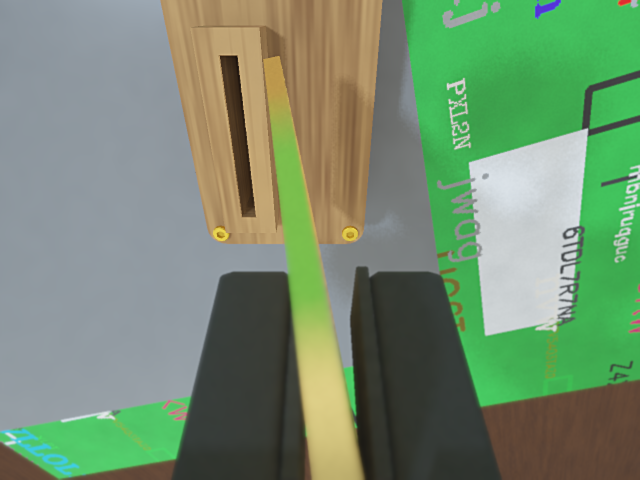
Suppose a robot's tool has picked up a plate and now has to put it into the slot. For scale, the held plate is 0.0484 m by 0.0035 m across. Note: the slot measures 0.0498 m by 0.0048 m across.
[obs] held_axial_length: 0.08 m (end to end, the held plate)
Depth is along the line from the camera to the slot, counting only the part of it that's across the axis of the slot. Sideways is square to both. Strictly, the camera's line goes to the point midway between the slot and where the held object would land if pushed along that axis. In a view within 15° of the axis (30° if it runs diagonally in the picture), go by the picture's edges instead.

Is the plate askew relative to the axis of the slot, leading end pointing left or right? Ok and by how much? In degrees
left, 15°
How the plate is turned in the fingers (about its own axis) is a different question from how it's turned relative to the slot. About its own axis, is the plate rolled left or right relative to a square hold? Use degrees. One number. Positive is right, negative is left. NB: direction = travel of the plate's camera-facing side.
-7
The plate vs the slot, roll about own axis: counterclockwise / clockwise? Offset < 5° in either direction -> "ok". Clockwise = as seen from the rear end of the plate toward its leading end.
counterclockwise
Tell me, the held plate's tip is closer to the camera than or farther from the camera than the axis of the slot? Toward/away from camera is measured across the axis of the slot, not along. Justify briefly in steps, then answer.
Leading end at (293, 152), slot at (239, 146)
Gap along the axis ≈ 17.0 mm
Pushed straight in, it lands at (296, 133)
Its miss has a component of 35.8 px closer to the camera
Scale that way ≈ 3.16 px/mm
Offset = 35.8 / 3.16 = 11.3 mm
Answer: closer
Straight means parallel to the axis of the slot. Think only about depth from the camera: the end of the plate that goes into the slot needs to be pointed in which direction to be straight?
Away from the camera
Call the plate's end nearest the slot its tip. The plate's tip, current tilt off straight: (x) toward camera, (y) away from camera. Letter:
x
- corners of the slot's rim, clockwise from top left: (219, 55), (237, 55), (255, 217), (241, 217)
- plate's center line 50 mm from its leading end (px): (323, 326)
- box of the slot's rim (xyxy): [219, 55, 255, 217]
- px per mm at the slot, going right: 3.4
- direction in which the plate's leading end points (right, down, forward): [-0.15, -0.75, 0.65]
